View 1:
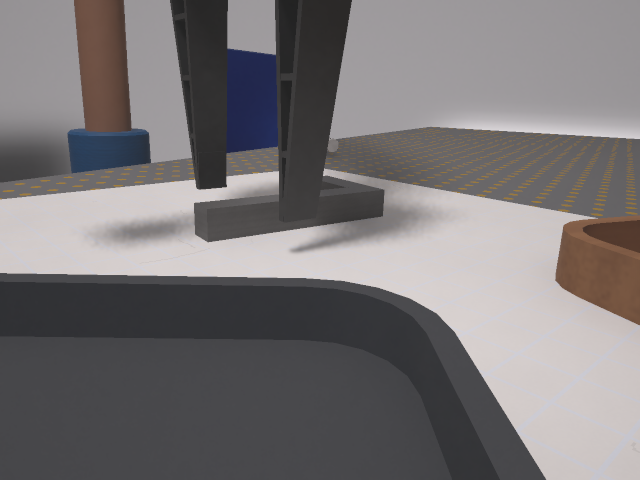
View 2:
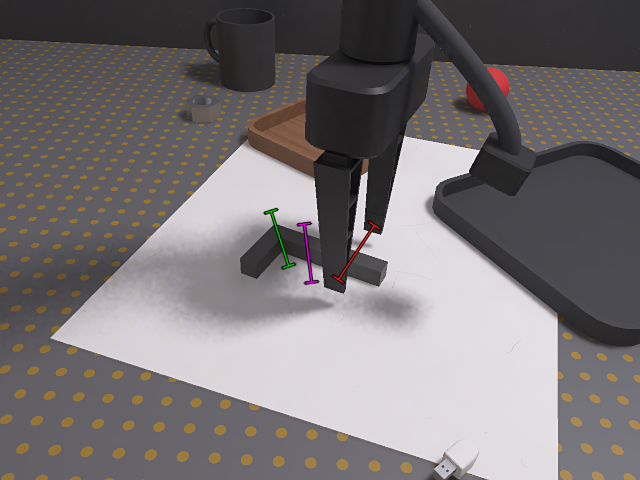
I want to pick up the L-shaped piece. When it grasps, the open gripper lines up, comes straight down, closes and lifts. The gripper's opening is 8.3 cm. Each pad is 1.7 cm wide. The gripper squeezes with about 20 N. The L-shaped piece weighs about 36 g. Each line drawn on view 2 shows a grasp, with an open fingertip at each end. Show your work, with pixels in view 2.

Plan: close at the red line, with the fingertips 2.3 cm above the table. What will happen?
Open fingertips: (338, 279) and (374, 225)
Way in: clear.
Between the pads: nothing. They close 0.6 cm short of it.
Answer: The fingers miss it, and close on air.
